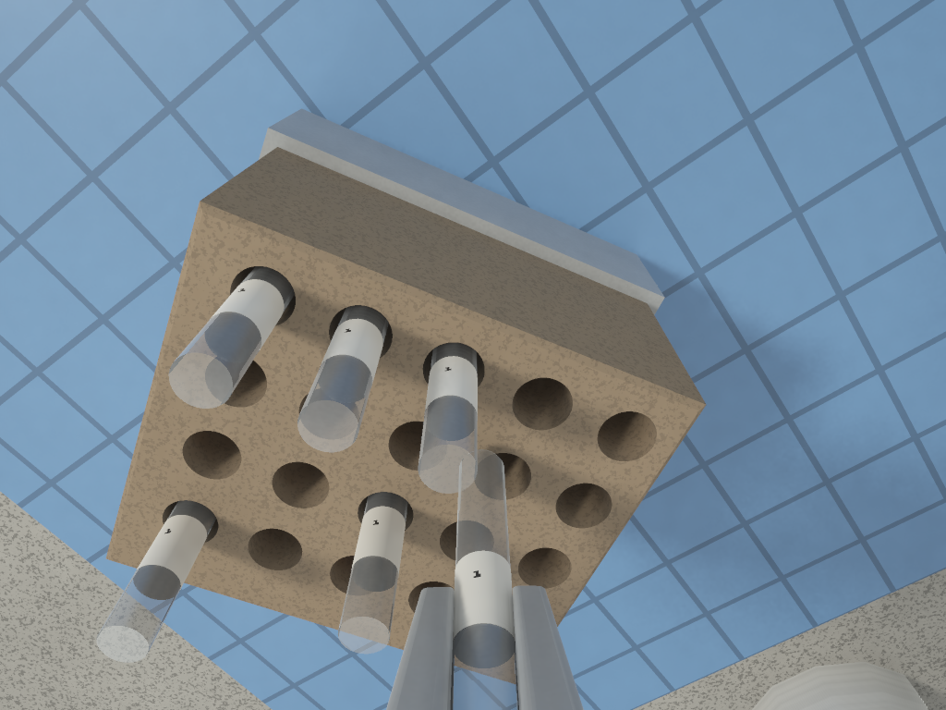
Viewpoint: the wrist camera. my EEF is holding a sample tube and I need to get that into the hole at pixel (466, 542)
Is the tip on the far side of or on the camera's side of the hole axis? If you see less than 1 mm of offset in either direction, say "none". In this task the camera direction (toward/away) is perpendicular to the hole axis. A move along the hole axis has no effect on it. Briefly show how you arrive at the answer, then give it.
Tip at (481, 466), hole at (466, 542)
Gap along the axis ≈ 3.9 mm
Pushed straight in, it lands at (481, 455)
Its miss has a component of 86.9 px towards the camera
Scale that way ≈ 3.89 px/mm
Offset = 86.9 / 3.89 = 22.3 mm
So: camera's side
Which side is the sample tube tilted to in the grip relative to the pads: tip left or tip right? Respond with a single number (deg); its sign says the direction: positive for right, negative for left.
0
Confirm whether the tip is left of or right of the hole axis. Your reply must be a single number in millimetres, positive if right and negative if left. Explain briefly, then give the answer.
Tip at (481, 466), hole at (466, 542)
Gap along the axis ≈ 3.9 mm
Pushed straight in, it lands at (481, 455)
Its miss has a component of 14.3 px right
Scale that way ≈ 4.82 px/mm
Offset = 14.3 / 4.82 = 3.0 mm
So: 3.0
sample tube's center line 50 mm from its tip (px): (484, 687)
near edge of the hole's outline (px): (466, 520)
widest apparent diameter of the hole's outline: 54 px
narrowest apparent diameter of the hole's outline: 42 px
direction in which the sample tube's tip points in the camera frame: [0.00, -0.44, 0.90]
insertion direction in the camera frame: [0.00, -0.44, 0.90]
